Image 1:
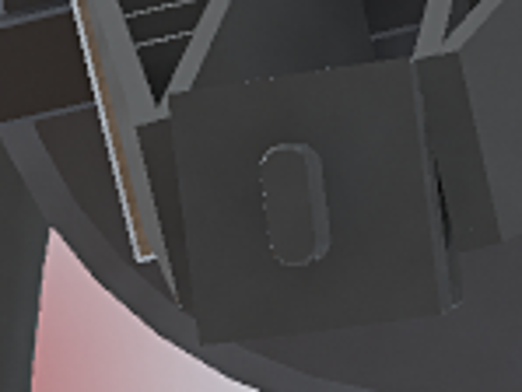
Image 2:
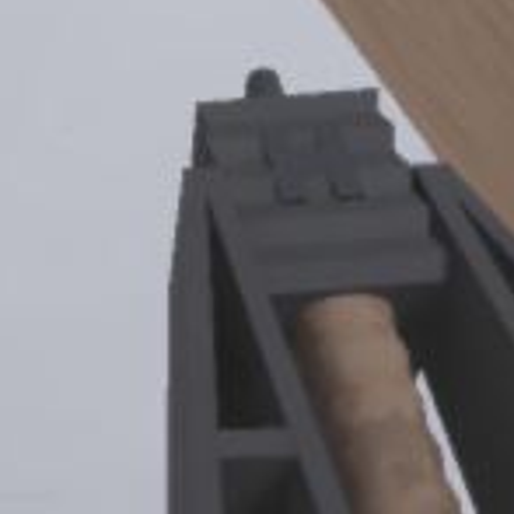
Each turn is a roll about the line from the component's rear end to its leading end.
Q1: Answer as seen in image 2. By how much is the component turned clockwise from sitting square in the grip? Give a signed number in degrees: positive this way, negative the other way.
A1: -5
